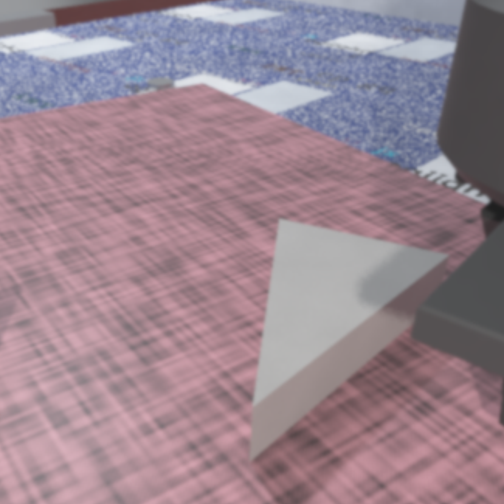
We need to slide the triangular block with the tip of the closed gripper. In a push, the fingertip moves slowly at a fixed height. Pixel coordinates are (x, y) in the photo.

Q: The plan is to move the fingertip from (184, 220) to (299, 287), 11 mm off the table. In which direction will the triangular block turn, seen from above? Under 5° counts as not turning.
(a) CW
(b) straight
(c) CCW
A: a
